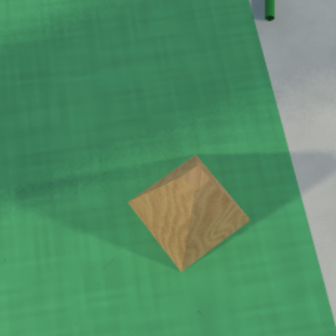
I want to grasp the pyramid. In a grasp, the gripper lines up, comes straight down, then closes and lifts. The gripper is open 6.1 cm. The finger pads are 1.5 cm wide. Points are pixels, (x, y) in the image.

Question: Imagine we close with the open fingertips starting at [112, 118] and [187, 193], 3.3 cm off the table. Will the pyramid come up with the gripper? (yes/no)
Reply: no
